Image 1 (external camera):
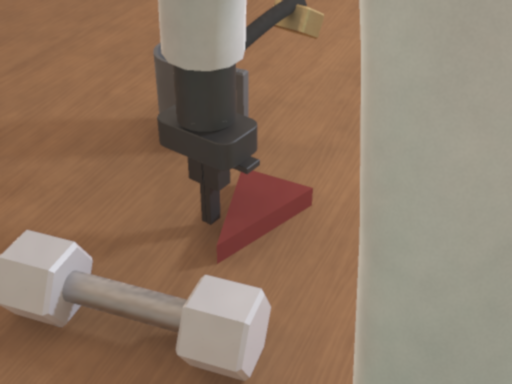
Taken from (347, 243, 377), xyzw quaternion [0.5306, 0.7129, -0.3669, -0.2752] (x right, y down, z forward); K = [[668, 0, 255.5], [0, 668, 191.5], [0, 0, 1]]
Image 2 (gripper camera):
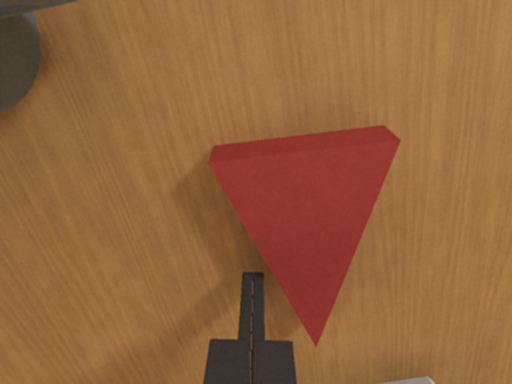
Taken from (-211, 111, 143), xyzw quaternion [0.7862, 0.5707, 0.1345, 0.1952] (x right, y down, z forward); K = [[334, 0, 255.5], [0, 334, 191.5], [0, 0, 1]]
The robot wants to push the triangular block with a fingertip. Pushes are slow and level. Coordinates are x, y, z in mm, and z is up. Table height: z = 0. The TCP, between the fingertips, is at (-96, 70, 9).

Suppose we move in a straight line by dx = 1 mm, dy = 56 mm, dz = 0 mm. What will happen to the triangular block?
It slides, and turns counterclockwise by about 45° (seen from above).

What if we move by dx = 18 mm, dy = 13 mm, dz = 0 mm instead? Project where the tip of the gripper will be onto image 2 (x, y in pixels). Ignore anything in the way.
(286, 298)

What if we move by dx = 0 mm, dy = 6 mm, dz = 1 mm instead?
(264, 279)
